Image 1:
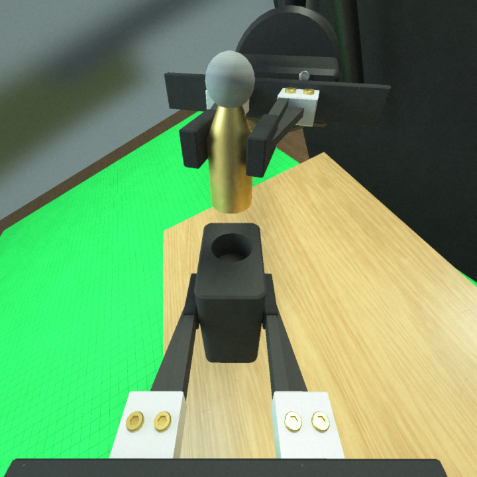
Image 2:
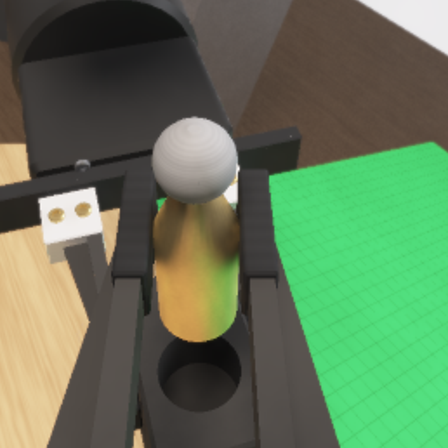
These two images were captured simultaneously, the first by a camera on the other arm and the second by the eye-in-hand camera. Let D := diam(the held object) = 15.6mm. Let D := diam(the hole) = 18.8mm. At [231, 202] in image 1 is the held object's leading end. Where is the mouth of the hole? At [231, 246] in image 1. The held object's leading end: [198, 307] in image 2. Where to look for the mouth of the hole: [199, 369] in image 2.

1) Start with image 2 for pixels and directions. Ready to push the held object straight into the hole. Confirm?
Yes. It's lined up and straight, so push it straight in.

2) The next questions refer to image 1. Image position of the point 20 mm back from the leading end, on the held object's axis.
[230, 153]

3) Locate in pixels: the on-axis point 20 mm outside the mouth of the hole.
[231, 210]

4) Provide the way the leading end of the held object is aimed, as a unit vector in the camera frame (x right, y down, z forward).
[-0.01, 0.75, 0.66]

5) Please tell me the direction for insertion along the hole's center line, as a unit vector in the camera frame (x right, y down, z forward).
[-0.01, 0.75, 0.66]

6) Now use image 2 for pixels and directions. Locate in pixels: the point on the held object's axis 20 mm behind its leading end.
[196, 243]

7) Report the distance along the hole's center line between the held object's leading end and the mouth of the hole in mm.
24.0 mm

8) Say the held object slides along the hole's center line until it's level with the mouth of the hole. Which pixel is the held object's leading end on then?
[199, 369]

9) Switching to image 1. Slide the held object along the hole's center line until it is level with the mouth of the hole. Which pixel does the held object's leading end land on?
[231, 246]

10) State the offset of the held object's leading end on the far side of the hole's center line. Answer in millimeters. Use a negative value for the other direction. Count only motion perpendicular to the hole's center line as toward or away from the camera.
0.0

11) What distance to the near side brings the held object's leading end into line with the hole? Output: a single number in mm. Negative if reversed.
0.0
